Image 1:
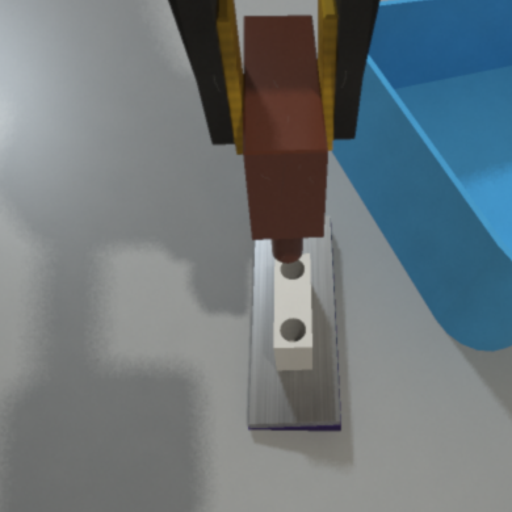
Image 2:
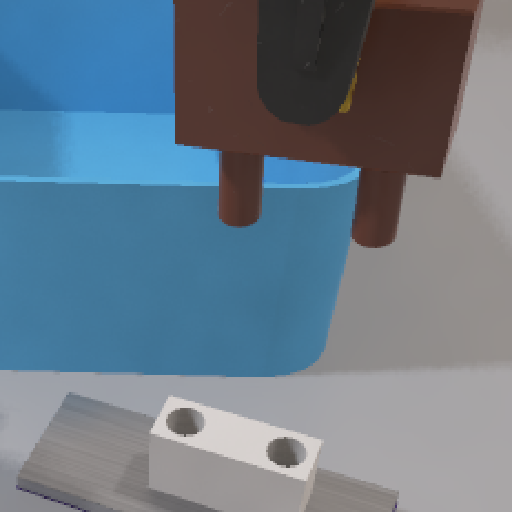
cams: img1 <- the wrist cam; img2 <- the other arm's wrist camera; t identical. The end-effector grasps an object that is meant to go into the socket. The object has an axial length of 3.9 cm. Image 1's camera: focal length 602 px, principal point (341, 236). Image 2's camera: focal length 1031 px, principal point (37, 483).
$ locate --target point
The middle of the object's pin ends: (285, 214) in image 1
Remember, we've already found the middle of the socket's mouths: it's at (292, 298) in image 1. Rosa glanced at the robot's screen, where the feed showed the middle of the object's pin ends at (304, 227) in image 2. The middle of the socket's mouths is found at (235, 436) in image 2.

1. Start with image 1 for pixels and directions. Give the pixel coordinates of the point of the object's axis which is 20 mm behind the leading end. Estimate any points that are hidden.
(283, 152)
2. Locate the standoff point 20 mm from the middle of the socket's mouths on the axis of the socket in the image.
(290, 265)
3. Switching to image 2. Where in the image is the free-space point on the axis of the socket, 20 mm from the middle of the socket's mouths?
(244, 366)
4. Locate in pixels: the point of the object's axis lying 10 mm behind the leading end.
(310, 172)
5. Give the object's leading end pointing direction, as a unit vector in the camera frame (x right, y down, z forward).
[0.11, 0.66, 0.75]
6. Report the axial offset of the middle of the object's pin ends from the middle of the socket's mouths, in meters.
0.0540
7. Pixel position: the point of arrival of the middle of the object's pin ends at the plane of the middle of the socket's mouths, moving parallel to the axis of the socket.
(268, 447)
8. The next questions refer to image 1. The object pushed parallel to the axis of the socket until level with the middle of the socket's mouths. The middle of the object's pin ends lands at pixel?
(292, 318)
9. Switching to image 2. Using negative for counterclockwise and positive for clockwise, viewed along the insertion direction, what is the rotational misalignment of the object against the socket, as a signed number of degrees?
-2°
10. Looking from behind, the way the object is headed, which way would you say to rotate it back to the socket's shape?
Clockwise.
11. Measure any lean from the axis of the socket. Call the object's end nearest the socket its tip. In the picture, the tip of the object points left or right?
right
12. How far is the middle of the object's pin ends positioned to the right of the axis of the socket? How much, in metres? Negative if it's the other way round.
0.0068
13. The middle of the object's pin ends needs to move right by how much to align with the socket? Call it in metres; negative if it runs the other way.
-0.0068
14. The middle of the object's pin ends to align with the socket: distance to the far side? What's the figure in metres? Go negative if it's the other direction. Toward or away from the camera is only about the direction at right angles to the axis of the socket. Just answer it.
0.0018
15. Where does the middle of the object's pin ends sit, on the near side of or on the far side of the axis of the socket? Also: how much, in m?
0.0018 m to the near side
